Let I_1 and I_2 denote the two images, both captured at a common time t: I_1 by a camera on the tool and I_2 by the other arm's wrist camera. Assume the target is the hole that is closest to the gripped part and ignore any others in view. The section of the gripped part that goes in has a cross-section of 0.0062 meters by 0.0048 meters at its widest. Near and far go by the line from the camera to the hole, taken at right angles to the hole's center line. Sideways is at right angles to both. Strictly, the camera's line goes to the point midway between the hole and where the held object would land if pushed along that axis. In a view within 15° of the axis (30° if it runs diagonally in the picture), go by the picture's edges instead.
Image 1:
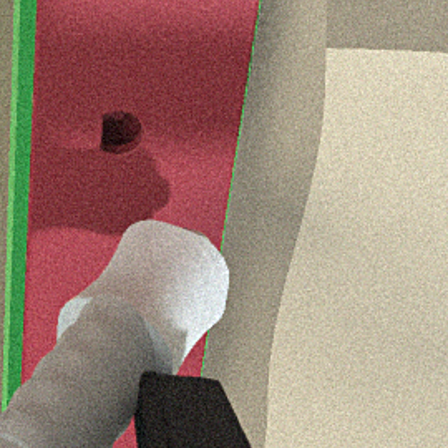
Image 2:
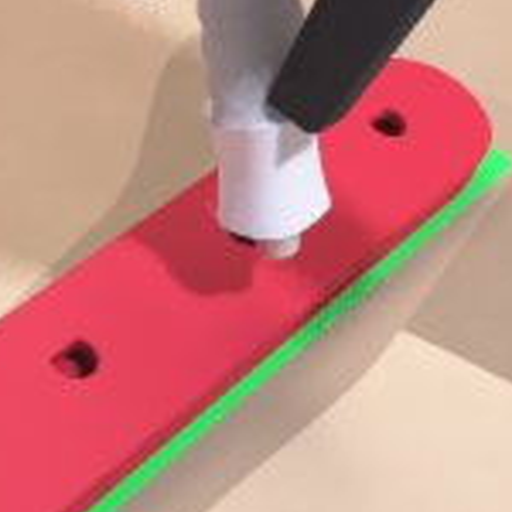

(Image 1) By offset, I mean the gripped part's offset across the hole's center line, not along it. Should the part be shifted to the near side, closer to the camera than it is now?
Yes

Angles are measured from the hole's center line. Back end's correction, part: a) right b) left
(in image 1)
a

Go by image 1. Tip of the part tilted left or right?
Right

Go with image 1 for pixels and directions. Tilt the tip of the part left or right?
Left

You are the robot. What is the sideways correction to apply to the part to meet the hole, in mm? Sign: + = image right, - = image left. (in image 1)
-6.6 mm
